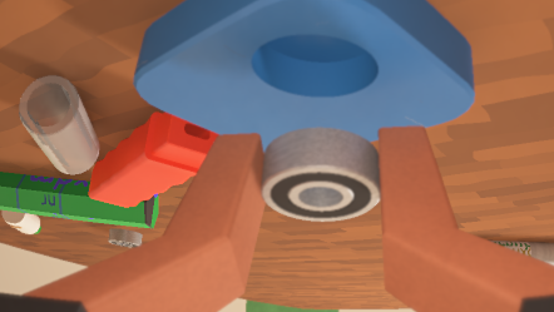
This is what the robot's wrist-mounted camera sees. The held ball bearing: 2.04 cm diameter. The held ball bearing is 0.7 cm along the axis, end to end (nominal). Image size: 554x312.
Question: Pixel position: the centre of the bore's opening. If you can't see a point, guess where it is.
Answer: (314, 69)
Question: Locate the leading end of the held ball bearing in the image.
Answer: (321, 160)
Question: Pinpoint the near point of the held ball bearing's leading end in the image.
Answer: (324, 127)
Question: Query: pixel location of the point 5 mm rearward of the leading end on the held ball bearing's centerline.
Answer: (321, 185)
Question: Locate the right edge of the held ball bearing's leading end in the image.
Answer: (378, 162)
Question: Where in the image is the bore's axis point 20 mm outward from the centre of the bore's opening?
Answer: (306, 186)
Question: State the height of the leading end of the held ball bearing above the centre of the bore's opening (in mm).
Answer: 11.5 mm
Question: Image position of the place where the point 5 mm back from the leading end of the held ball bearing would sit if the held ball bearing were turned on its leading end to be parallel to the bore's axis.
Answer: (320, 187)
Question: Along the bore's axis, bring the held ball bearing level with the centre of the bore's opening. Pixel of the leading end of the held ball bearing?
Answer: (325, 101)
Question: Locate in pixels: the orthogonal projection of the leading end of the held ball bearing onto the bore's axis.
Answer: (309, 133)
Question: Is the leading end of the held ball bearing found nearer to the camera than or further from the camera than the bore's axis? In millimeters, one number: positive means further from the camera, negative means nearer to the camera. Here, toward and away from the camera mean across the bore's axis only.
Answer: 12.0
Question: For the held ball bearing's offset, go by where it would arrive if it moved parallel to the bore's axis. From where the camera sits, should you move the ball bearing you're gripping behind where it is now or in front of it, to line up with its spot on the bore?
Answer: In front
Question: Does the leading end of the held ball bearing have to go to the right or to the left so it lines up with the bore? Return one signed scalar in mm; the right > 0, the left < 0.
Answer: -2.3
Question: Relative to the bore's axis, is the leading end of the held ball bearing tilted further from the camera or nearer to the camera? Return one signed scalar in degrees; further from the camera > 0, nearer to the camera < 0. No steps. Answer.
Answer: 12
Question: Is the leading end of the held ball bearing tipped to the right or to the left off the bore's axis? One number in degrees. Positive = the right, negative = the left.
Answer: -1
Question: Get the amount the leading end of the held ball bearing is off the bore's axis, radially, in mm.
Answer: 12.2 mm
